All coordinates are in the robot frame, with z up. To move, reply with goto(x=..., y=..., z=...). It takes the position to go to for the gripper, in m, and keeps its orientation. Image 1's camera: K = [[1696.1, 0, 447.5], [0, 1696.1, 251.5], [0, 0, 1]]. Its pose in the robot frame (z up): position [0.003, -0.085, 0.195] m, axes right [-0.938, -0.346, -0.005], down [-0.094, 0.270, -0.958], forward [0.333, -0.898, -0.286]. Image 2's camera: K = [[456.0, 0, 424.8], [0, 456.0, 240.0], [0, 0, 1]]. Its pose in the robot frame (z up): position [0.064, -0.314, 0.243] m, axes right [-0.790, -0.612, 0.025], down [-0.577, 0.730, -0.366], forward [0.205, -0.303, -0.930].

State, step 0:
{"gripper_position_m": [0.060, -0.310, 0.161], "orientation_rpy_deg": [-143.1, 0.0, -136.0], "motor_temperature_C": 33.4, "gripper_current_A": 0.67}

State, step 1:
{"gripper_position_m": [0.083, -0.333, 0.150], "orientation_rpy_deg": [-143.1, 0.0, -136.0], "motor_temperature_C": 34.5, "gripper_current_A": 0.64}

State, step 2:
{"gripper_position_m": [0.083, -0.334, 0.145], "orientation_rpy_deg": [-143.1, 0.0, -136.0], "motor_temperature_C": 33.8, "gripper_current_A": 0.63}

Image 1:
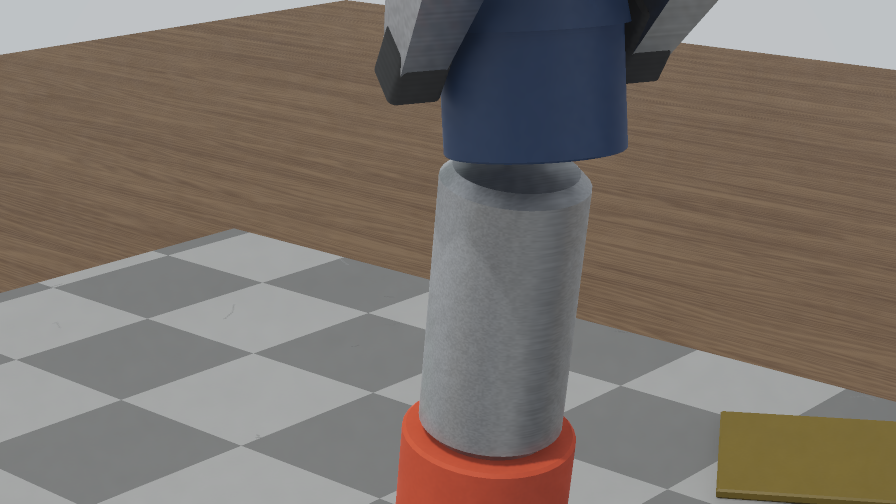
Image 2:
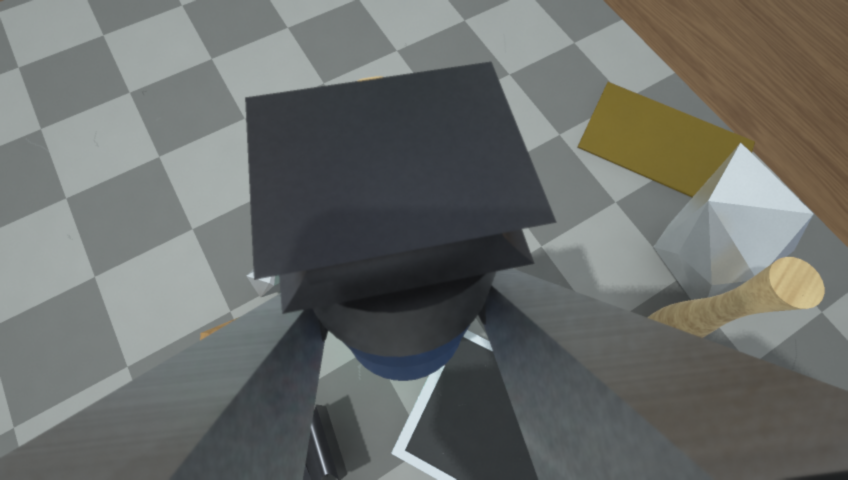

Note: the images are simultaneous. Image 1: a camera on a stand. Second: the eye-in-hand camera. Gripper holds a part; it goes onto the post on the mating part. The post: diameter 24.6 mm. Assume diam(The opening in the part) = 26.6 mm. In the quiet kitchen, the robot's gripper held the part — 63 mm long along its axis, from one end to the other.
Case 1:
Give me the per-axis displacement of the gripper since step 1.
[0.000, -0.001, -0.005]
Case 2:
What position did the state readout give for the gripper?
[0.083, -0.334, 0.145]
